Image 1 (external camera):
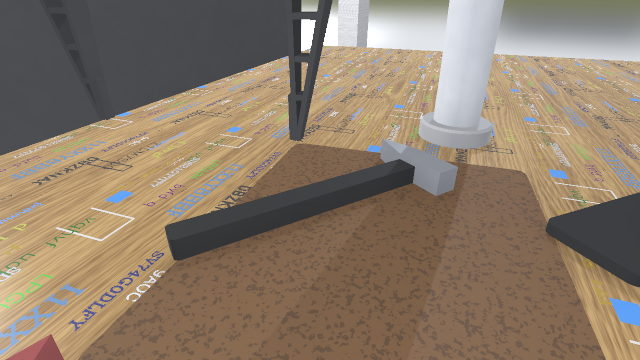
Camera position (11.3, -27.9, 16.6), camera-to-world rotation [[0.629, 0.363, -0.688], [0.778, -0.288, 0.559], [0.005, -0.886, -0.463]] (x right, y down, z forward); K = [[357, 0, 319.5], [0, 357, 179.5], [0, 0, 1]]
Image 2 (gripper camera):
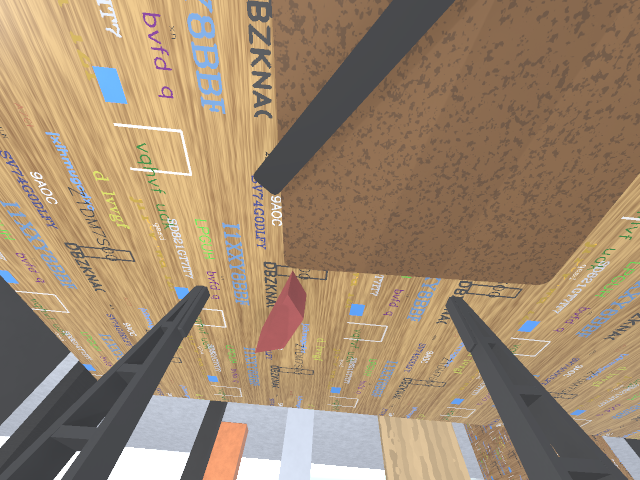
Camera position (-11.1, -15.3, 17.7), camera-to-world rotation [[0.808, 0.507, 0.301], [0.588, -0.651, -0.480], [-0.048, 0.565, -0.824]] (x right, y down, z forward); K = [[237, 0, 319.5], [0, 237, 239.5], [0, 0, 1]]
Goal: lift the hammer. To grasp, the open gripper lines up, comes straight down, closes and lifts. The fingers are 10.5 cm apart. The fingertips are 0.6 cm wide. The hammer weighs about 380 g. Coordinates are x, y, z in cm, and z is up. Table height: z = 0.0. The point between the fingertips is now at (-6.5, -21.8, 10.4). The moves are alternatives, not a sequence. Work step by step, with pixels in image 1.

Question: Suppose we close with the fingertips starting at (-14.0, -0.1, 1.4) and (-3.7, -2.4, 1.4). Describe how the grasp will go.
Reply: Open fingertips: (370, 147) and (436, 187)
Their height above the table: 1.4 cm
Way in: clear.
The fingers overlap it by 0.4 cm from their tips.
Width at the pads: 2.1 cm
Once gripped, the pads press on it about 5° from head-on.
Weight: about 380 g
Center of mass: (404, 170), 0.2 cm horizontally from the middle of where it's gripped
The pads can hold that.
Answer: It's held firmly, and lifts cleanly.

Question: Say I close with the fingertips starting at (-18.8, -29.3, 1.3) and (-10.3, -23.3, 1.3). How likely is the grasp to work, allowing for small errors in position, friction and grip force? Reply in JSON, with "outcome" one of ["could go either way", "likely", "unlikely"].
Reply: Open fingertips: (53, 220) and (174, 244)
Their height above the table: 1.3 cm
Way in: a finger hits the hammer at (176, 237).
Answer: {"outcome": "unlikely"}

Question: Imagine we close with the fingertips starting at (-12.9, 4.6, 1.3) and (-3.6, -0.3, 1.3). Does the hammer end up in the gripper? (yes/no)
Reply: Open fingertips: (404, 140) and (451, 181)
Their height above the table: 1.3 cm
Way in: clear.
The fingers overlap it by 1.0 cm from their tips.
They only catch its edge, so the first finger pushes it aside.
Answer: no

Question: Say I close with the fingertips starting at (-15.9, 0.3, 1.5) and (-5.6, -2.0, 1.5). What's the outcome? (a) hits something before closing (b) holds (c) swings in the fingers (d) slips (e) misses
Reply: Open fingertips: (361, 140) and (421, 177)
Their height above the table: 1.5 cm
Way in: clear.
The fingers overlap it by 0.3 cm from their tips.
Width at the pads: 2.1 cm
Once gripped, the pads press on it head-on.
Weight: about 380 g
Center of mass: (404, 170), 0.2 cm horizontally from the middle of where it's gripped
The pads can hold that.
Answer: b

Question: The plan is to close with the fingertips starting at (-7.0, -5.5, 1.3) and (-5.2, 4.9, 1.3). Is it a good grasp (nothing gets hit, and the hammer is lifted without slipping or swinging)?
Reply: Open fingertips: (385, 185) and (466, 162)
Their height above the table: 1.3 cm
Way in: clear.
The fingers overlap it by 1.1 cm from their tips.
Width at the pads: 2.3 cm
Once gripped, the pads press on it head-on.
Weight: about 380 g
Center of mass: (404, 170), 2.6 cm horizontally from the middle of where it's gripped
The pads can hold that.
Answer: Yes.

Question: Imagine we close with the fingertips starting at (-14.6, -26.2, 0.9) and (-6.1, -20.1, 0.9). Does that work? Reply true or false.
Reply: Open fingertips: (113, 235) and (245, 261)
Their height above the table: 0.9 cm
Way in: clear.
The fingers overlap it by 0.9 cm from their tips.
They only catch its edge, so the first finger pushes it aside.
Answer: false

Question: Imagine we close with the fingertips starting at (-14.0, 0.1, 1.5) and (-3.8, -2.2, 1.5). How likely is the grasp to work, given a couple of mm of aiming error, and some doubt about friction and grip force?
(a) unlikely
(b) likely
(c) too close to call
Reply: Open fingertips: (371, 145) and (437, 186)
Their height above the table: 1.5 cm
Way in: clear.
The fingers overlap it by 0.9 cm from their tips.
Width at the pads: 2.1 cm
Once gripped, the pads press on it head-on.
Weight: about 380 g
Center of mass: (404, 170), 0.8 cm horizontally from the middle of where it's gripped
The pads can hold that.
Answer: b
